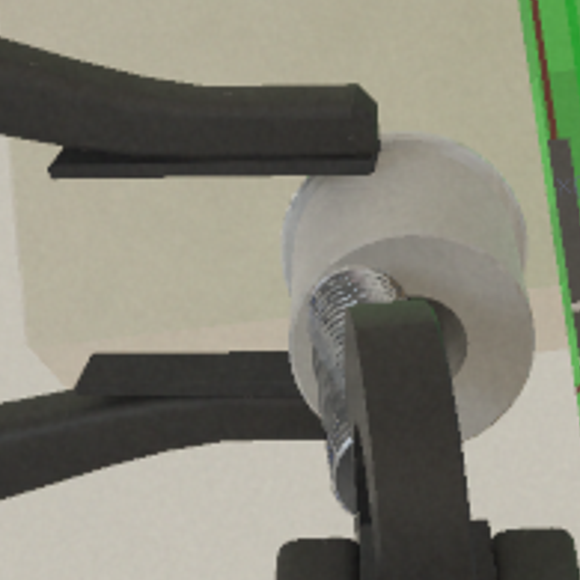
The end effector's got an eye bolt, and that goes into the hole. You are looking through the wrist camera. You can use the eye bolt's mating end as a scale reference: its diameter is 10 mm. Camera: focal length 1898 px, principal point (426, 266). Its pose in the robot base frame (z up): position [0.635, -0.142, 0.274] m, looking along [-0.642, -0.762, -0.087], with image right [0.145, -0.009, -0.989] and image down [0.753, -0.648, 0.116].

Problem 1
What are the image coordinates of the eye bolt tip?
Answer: (357, 309)
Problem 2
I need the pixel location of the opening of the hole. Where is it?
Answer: (412, 346)
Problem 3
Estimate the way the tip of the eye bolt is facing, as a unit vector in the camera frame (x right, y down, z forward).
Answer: [-0.12, -0.38, 0.92]
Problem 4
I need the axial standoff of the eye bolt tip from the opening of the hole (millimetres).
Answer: 2.7 mm
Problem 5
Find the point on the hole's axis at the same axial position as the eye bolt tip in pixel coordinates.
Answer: (413, 358)
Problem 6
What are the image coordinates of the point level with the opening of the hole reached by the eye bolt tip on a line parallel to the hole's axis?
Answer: (357, 297)
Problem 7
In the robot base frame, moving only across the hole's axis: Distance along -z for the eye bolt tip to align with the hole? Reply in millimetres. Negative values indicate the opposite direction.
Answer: 5.0
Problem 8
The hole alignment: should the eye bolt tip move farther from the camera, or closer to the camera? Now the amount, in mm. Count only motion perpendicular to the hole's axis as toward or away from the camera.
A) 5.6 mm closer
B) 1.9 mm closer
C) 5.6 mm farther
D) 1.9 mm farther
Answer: C
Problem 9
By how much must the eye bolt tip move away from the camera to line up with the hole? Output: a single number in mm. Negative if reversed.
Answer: 5.6
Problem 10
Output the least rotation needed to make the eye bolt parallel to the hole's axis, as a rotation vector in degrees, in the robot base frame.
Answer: [2, -4, 0]
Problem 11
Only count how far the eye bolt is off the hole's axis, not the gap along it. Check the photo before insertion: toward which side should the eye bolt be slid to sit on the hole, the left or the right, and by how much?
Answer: The right, 5.2 mm
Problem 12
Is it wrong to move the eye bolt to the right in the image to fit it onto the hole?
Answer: No
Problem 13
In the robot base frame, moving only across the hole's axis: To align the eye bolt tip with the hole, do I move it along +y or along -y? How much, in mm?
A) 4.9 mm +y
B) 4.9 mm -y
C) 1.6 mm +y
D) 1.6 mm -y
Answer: B
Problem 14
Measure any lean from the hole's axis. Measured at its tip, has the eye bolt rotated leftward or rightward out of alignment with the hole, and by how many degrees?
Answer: Leftward, 4°
